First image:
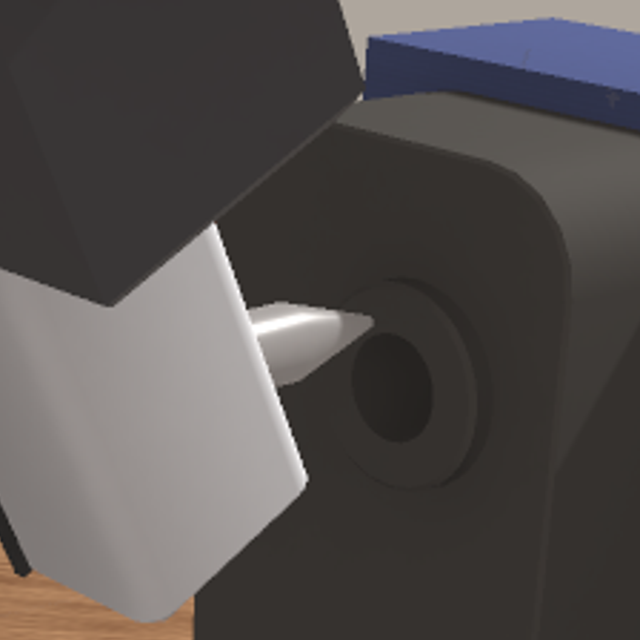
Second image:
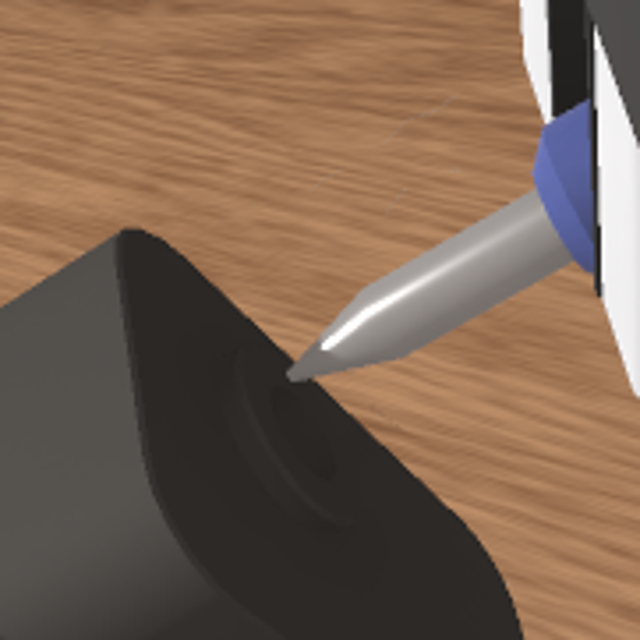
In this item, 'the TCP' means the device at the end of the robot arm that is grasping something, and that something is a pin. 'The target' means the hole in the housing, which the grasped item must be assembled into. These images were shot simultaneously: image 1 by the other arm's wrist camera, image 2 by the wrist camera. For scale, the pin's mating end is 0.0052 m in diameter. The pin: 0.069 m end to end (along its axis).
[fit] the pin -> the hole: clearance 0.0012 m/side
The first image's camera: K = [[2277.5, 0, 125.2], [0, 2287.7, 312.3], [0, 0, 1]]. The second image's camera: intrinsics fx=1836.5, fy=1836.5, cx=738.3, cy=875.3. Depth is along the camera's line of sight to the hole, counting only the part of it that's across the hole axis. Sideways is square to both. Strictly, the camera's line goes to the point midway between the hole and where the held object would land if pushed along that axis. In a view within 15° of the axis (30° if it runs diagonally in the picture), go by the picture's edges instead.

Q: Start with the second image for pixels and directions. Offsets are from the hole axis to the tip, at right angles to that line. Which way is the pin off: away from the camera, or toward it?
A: toward

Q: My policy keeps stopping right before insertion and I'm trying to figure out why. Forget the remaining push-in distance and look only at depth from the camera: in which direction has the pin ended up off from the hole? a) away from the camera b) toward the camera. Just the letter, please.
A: b

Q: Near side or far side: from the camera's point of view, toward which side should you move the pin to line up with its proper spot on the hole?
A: Far side

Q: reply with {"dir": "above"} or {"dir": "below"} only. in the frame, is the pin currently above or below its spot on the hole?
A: {"dir": "above"}

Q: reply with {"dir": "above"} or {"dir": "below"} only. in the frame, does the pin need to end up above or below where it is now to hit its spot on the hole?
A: {"dir": "below"}

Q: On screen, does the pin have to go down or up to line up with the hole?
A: Down
